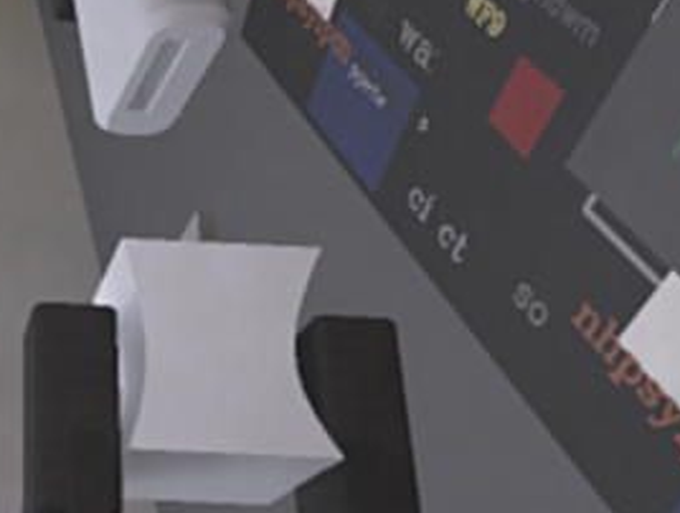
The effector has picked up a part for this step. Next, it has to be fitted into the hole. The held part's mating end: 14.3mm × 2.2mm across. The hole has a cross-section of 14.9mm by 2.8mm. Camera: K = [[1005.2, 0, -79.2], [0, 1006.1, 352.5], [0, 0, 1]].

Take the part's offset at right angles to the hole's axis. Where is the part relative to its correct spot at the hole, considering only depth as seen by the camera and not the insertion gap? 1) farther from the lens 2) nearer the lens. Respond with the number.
1

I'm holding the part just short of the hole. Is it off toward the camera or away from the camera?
It's off away from the camera.

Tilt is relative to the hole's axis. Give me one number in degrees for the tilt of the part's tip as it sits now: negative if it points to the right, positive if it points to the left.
-7°

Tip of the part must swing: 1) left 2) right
1

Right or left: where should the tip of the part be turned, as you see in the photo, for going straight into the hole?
left

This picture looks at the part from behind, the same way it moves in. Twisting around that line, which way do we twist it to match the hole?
Clockwise.

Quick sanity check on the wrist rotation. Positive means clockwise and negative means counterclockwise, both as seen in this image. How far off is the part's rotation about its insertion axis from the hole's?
-7°
